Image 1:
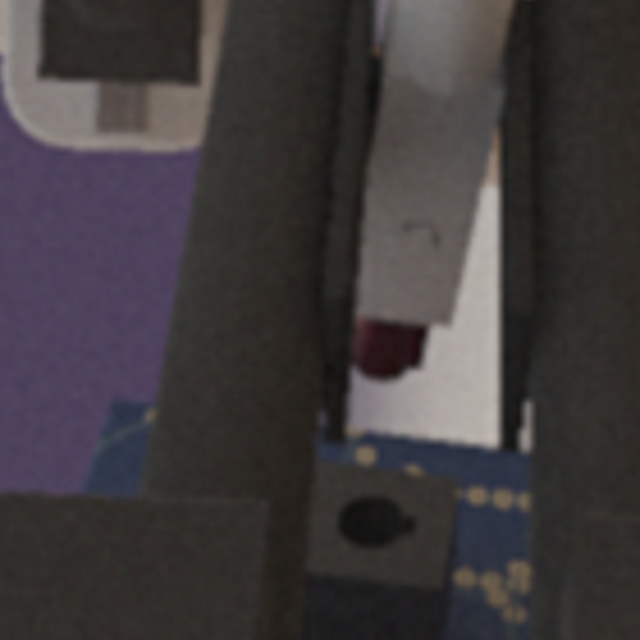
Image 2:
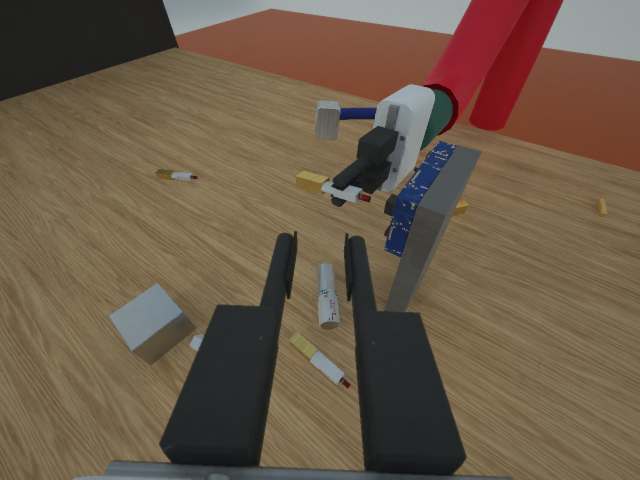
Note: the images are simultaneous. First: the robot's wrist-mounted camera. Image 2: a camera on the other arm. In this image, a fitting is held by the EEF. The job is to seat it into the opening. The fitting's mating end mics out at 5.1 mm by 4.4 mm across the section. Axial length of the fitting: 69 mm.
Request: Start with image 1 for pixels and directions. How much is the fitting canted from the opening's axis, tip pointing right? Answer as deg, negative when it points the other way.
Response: -7

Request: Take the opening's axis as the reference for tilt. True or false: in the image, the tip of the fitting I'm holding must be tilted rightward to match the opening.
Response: True

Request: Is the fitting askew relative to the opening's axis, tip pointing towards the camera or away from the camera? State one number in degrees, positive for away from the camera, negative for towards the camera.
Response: 1

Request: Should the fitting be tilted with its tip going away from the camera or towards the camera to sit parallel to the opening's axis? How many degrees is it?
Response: 1 deg towards

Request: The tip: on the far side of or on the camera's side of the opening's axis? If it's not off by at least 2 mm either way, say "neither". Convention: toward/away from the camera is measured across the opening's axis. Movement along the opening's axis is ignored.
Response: far side

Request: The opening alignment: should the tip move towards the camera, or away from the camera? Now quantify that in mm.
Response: 2.8 mm towards
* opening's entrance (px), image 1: [371, 521]
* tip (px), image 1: [380, 360]
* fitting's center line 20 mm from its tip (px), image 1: [423, 148]
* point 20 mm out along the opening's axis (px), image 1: [375, 326]
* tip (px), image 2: [369, 199]
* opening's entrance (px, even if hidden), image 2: [387, 203]
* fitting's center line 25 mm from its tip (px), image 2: [342, 191]
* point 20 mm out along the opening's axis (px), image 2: [364, 194]
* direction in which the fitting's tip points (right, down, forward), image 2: [0.82, 0.33, -0.48]
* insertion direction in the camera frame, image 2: [0.82, 0.41, -0.38]
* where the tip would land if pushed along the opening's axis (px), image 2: [386, 205]
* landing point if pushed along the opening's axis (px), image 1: [377, 492]

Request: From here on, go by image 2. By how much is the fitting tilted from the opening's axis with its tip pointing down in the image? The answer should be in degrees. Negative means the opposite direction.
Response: -5

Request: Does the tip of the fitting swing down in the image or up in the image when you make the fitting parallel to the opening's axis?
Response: down
